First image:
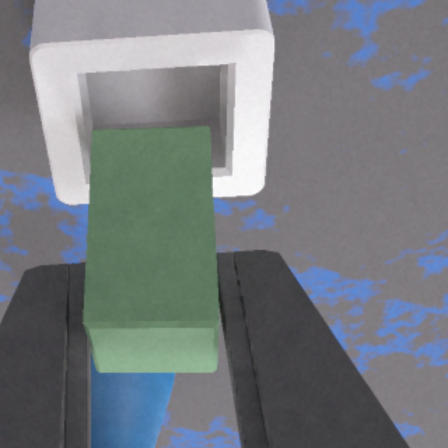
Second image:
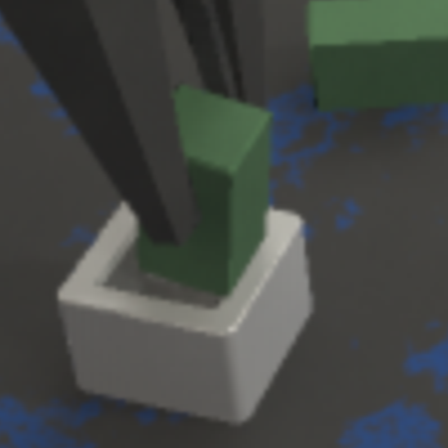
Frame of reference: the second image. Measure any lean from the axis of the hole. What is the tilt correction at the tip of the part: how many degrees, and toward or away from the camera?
7° toward the camera

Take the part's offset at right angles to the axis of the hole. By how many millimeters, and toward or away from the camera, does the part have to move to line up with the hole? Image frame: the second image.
2.6 mm away from the camera.

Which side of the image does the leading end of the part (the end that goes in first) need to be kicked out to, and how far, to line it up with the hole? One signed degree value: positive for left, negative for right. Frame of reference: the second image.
-7°

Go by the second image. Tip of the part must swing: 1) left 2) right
2

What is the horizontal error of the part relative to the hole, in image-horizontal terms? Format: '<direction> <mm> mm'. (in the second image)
right 3.3 mm

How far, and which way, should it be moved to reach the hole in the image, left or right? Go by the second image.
3.3 mm left

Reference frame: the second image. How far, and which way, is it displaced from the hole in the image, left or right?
3.3 mm right
